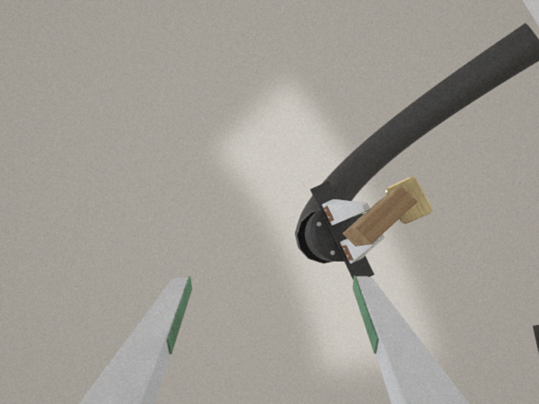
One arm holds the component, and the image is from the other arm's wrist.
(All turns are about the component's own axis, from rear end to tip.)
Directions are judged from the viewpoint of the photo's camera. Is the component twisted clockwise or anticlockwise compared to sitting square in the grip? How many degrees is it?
Anticlockwise, 17.8°
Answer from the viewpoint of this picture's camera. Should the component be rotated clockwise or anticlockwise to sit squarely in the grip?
Clockwise
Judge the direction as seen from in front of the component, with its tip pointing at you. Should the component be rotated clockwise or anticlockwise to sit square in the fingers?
Clockwise
